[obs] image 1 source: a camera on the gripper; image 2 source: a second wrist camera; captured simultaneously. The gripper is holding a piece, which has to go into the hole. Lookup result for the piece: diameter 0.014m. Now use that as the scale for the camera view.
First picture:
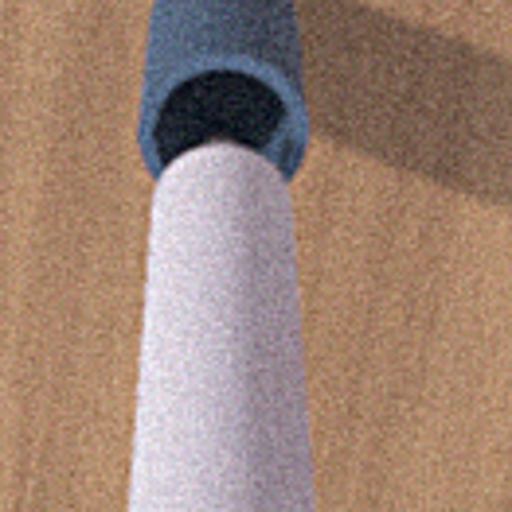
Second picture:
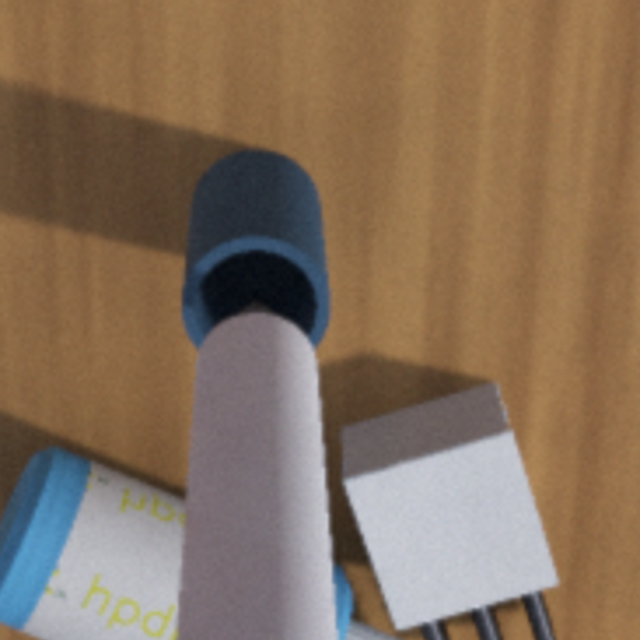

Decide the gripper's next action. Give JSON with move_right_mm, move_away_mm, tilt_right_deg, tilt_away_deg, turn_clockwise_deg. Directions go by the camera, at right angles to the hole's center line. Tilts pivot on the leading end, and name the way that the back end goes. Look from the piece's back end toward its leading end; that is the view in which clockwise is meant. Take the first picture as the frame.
{"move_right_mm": 0.1, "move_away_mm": -0.4, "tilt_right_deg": 0, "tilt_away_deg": 0, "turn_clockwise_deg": 0}
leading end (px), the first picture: (222, 137)
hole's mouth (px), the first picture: (223, 133)
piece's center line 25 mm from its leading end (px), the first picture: (222, 232)
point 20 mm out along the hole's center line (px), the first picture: (223, 207)
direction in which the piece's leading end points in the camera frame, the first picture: [0.00, -0.39, 0.92]
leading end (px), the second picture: (256, 305)
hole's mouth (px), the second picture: (256, 307)
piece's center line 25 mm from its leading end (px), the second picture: (256, 390)
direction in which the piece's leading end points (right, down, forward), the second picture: [0.00, -0.39, 0.92]
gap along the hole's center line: 0 mm
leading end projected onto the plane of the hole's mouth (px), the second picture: (256, 304)
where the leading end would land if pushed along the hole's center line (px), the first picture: (222, 137)
